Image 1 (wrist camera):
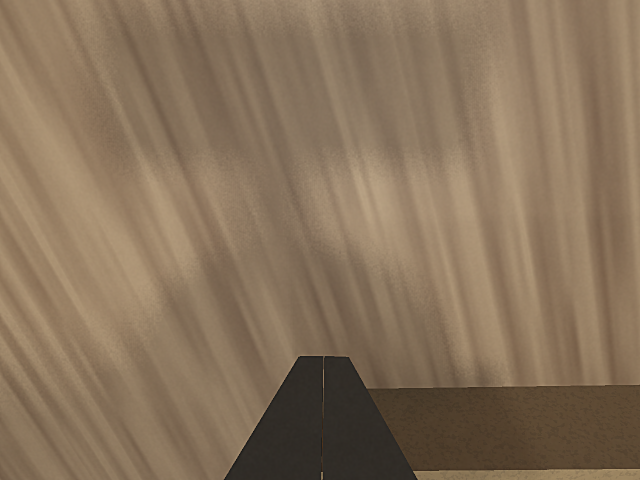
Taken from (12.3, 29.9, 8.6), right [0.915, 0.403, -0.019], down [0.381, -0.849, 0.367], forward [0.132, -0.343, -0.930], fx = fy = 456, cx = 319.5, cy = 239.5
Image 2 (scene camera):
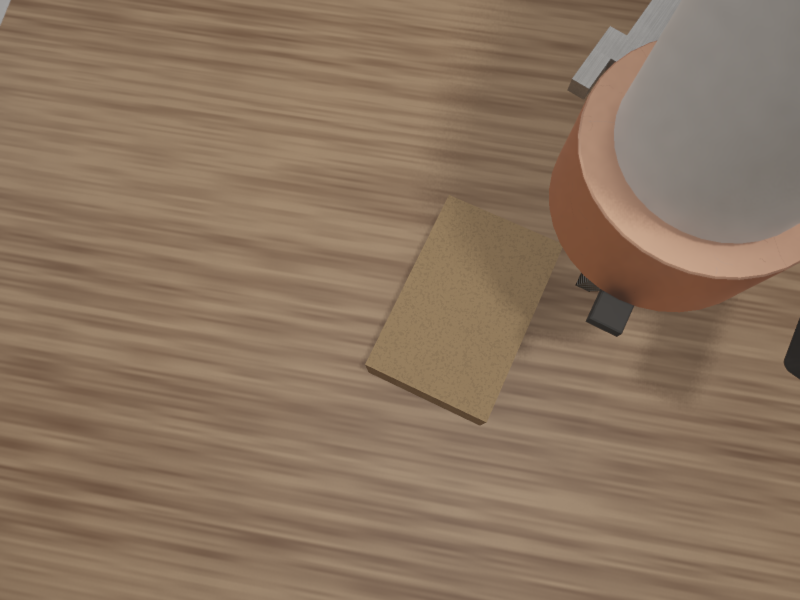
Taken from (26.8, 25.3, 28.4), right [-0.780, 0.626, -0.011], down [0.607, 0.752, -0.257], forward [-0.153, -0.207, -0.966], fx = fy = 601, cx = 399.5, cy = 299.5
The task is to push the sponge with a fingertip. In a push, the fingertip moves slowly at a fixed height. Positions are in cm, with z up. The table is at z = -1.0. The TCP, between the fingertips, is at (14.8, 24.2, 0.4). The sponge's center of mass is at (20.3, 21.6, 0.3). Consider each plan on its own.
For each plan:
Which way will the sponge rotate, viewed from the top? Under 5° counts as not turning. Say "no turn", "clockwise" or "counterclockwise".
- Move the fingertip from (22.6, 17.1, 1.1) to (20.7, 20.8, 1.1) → no turn
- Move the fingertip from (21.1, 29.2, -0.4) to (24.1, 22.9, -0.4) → clockwise
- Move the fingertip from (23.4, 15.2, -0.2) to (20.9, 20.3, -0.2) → no turn
